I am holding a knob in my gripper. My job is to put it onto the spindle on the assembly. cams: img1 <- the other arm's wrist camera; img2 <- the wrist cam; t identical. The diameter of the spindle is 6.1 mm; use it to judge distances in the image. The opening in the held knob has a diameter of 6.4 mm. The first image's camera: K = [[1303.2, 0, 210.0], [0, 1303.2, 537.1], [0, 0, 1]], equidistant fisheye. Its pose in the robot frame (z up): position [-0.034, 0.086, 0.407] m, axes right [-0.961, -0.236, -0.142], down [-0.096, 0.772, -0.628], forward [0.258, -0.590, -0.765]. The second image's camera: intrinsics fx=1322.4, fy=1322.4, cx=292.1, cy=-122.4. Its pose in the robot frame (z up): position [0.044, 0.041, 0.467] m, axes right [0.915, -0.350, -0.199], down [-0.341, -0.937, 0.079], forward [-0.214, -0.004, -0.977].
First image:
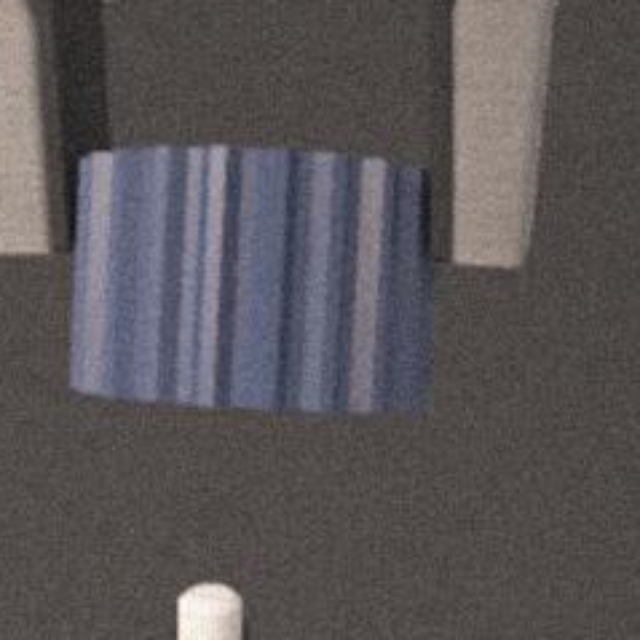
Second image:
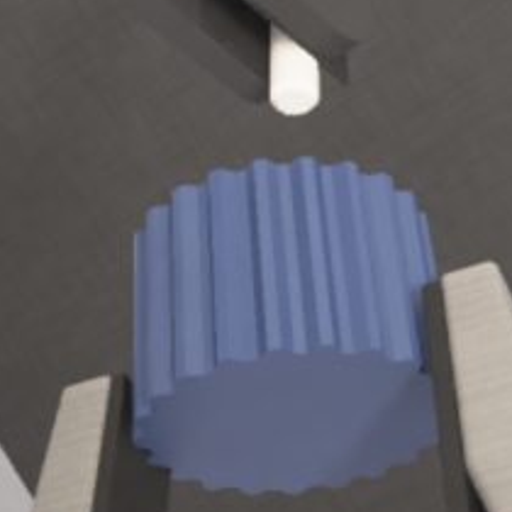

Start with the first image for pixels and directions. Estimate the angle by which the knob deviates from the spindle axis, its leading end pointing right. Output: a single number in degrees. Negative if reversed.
-3
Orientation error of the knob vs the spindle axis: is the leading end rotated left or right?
left
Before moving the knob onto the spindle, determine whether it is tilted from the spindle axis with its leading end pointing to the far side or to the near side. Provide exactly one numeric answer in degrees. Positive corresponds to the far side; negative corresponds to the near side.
-10
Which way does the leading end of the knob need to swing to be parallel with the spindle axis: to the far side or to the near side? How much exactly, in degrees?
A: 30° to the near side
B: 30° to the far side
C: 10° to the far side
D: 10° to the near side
C
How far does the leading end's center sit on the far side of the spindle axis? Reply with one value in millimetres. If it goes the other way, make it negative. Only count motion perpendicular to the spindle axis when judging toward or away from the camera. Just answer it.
2
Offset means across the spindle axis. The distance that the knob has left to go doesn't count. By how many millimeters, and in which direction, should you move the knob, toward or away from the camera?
2 mm toward the camera
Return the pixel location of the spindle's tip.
x=210, y=593
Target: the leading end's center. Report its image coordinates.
x=250, y=394
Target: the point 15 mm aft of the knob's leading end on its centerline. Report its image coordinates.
x=258, y=237
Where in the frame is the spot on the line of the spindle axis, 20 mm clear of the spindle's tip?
x=210, y=396
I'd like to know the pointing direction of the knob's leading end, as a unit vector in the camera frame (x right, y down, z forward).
[-0.05, 0.98, 0.18]
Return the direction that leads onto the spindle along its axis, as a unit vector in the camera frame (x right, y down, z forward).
[0.00, 0.94, 0.35]
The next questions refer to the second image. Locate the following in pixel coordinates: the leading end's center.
x=281, y=243
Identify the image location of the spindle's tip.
x=294, y=101
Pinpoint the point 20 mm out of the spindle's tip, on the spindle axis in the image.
x=296, y=222
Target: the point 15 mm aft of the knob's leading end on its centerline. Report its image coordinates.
x=292, y=366
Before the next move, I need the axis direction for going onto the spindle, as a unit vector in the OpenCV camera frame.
[-0.01, -0.55, 0.83]
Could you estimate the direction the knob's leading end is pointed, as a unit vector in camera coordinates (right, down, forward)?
[-0.08, -0.68, 0.73]
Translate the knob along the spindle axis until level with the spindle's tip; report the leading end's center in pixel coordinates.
x=280, y=123
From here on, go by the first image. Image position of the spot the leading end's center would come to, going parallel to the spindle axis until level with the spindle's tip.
x=248, y=586
